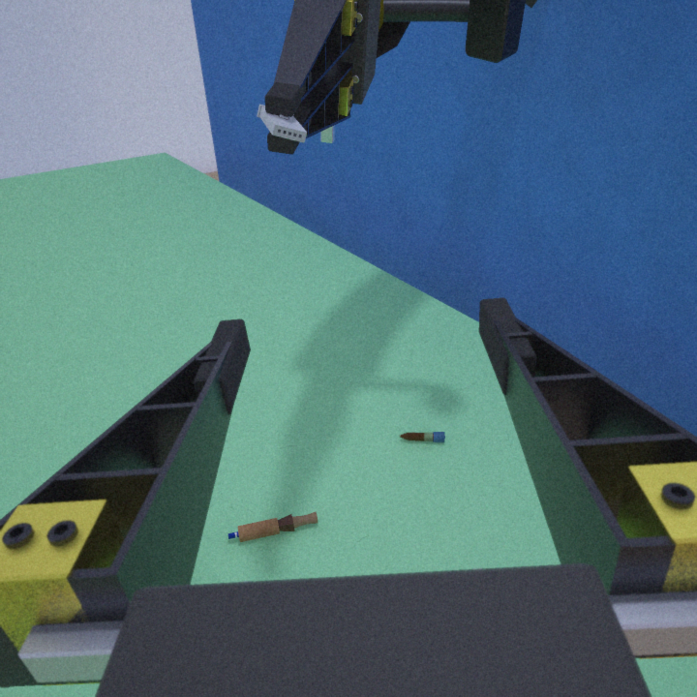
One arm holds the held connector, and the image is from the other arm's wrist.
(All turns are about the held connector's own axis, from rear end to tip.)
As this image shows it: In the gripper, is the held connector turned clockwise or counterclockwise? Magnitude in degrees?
19 degrees clockwise
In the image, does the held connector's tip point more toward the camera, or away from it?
Toward
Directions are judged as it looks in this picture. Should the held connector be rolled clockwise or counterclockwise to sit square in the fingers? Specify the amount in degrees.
19 degrees counterclockwise
